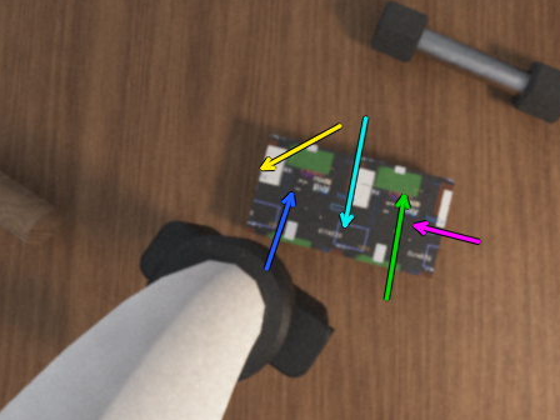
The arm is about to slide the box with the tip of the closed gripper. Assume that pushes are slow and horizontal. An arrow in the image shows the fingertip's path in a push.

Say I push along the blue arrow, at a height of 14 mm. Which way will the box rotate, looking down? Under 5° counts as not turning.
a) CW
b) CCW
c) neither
a

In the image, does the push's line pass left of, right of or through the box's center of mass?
Left of it

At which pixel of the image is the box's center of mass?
(349, 207)

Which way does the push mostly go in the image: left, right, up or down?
up
